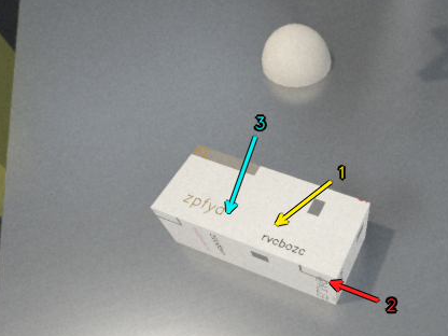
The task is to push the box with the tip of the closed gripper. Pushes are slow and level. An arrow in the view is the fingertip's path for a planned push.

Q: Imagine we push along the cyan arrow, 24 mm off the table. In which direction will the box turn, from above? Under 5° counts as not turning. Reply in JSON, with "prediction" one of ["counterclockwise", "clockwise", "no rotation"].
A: {"prediction": "counterclockwise"}
